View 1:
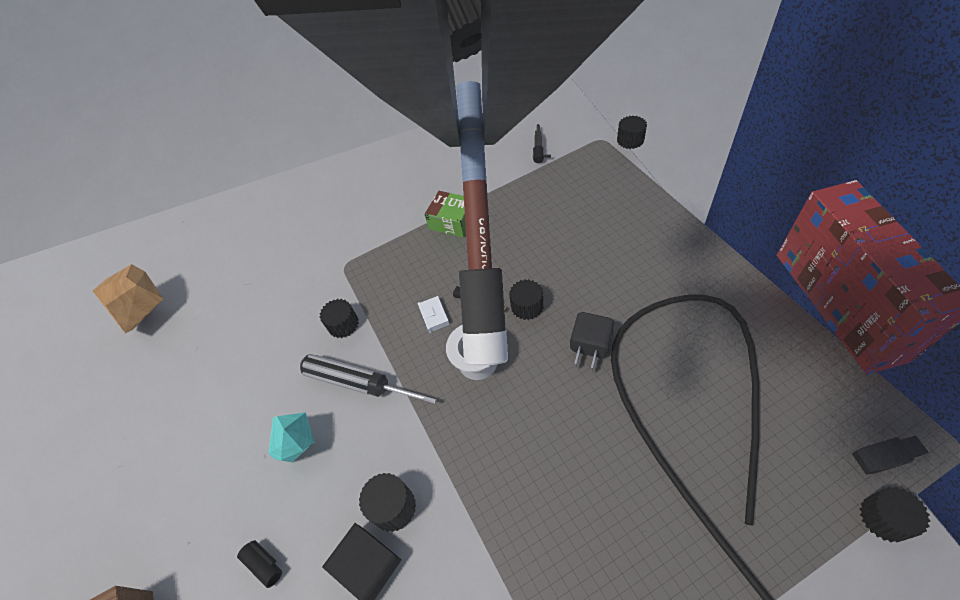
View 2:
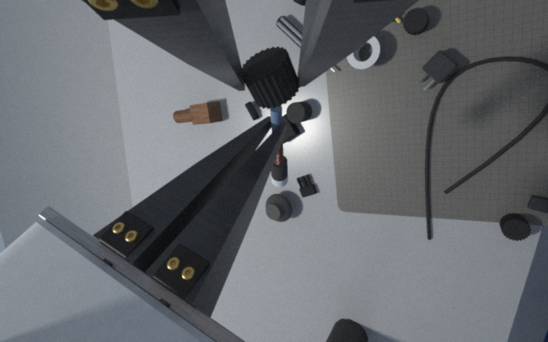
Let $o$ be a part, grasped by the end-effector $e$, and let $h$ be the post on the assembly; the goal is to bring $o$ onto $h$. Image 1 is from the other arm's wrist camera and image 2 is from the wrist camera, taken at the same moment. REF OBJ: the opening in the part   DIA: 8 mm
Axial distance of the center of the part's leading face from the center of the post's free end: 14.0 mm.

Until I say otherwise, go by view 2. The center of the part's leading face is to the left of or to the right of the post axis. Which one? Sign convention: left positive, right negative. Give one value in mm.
-1
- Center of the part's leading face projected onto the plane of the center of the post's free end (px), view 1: (474, 85)
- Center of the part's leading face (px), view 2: (277, 92)
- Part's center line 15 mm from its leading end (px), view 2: (267, 71)
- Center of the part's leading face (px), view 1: (471, 40)
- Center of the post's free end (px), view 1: (468, 85)
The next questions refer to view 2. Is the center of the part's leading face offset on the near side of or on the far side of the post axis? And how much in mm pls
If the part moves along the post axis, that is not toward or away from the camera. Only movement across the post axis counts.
1 mm to the near side
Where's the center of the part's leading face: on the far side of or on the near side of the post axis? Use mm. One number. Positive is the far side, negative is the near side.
-1
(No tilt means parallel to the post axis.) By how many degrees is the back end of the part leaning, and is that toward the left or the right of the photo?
20°, toward the left.
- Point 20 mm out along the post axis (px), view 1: (464, 22)
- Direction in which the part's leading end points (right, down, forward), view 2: [0.38, 0.60, 0.71]
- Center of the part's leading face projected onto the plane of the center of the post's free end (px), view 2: (278, 109)
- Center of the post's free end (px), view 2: (276, 108)
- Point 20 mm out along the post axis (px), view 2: (274, 83)
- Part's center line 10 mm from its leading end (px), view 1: (458, 10)
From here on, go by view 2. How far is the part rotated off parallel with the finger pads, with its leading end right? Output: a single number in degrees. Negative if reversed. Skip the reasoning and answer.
19
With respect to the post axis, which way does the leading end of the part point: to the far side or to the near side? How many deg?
8° to the near side
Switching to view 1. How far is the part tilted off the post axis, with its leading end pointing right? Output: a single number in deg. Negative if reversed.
21
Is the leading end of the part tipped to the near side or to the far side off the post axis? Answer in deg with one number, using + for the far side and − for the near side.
4
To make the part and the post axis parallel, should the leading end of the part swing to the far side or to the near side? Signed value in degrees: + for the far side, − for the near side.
-4
